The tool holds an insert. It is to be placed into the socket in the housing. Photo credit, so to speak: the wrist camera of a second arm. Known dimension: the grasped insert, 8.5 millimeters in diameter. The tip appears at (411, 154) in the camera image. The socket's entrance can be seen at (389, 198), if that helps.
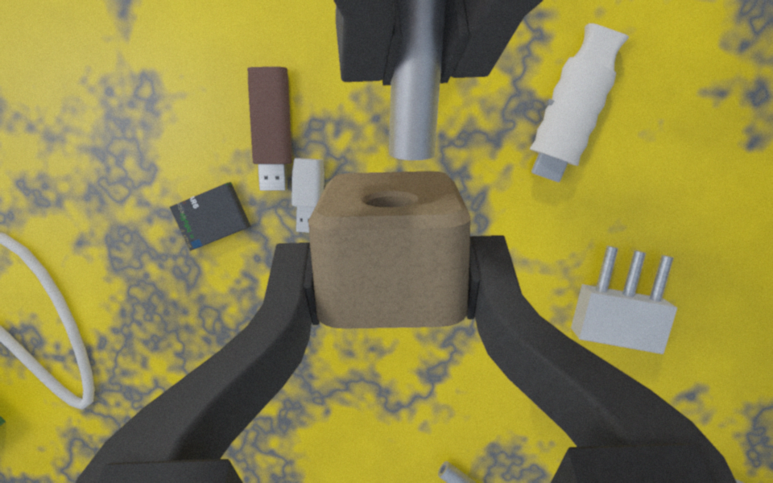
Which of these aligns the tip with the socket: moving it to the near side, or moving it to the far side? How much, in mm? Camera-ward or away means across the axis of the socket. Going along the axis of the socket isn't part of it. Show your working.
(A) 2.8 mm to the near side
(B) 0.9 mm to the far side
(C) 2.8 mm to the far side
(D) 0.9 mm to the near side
Tip at (411, 154), socket at (389, 198)
Gap along the axis ≈ 9.3 mm
Pushed straight in, it lands at (412, 202)
Its miss has a component of 4.1 px to the near side
Scale that way ≈ 1.48 px/mm
Offset = 4.1 / 1.48 = 2.8 mm
So: C
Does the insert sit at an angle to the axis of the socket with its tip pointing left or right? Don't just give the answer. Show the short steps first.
Tip at (411, 154)
20 mm back along its center line: (417, 36)
If it were straight, that would be at (410, 36)
The difference has a component of 6.8 px right
At about 5.96 px/mm, that's 6.8 / 5.96 = 1.1 mm
Its back end leans asin(1.1 / 20) = 3° that way, so its tip points left
So: Left
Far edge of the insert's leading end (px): (411, 148)
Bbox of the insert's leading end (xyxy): [388, 148, 434, 160]
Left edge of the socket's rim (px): (366, 199)
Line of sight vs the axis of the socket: 74°
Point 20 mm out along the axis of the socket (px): (387, 93)
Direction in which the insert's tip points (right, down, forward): [-0.03, 0.90, 0.43]
